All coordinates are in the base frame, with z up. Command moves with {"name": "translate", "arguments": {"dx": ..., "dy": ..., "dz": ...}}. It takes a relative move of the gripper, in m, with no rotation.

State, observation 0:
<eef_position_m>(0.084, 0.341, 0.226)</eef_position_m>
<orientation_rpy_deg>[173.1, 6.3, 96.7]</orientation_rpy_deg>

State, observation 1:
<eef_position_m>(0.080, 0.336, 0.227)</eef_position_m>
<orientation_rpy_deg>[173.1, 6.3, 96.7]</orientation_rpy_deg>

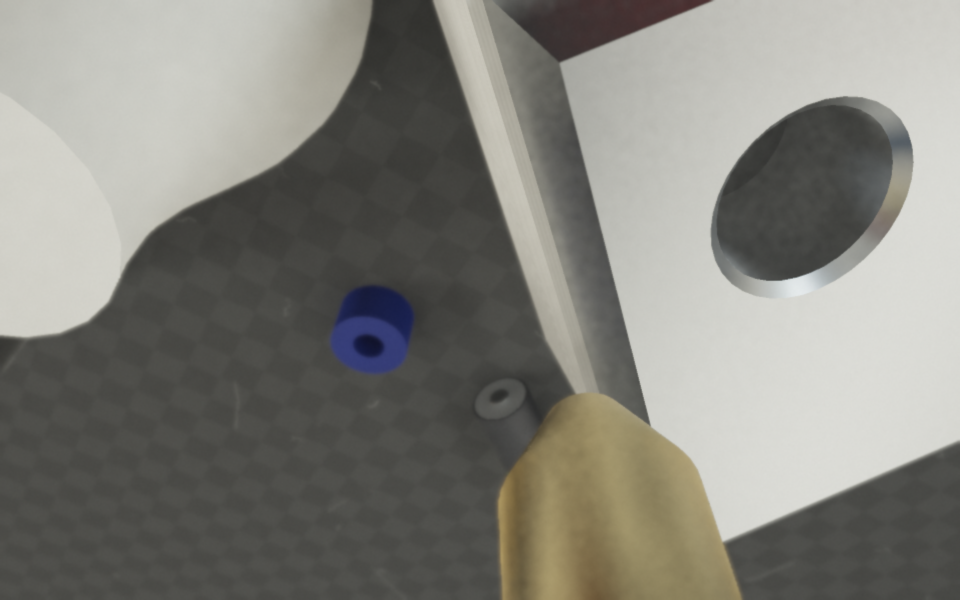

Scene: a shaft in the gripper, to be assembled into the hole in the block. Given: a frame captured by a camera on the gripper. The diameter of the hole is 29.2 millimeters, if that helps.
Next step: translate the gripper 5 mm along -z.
{"name": "translate", "arguments": {"dx": 0.000, "dy": 0.000, "dz": -0.005}}
